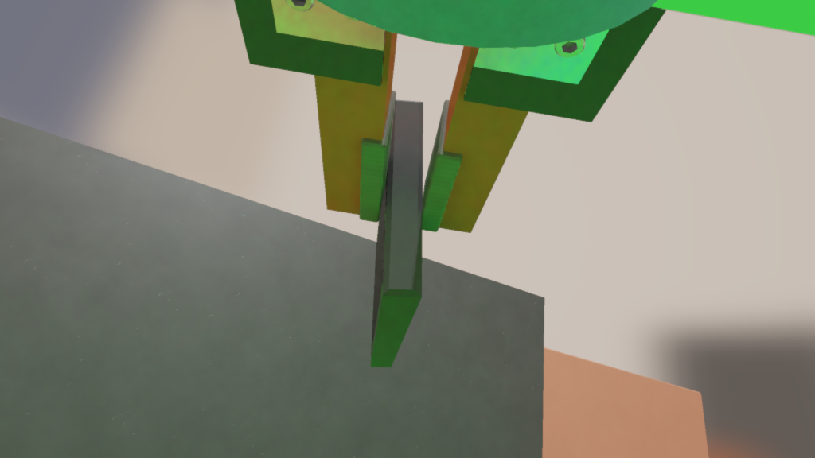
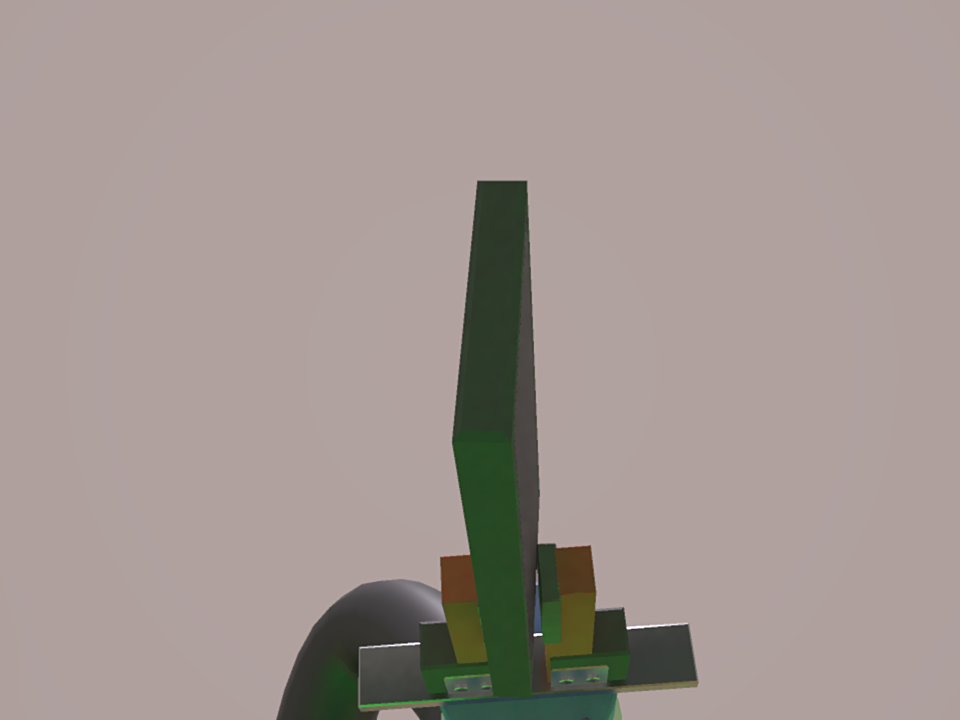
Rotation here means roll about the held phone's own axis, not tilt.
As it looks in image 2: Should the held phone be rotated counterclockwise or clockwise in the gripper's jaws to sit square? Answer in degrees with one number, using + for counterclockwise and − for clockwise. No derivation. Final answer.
6.8

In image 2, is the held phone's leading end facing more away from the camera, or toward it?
Toward

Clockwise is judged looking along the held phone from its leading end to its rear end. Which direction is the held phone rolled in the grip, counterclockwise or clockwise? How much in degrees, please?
Clockwise, 6.8°

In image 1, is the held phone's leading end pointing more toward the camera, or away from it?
Away

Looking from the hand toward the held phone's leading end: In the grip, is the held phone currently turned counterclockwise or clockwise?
Counterclockwise

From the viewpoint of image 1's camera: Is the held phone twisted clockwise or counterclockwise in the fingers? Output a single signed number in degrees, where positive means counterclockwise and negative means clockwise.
6.8
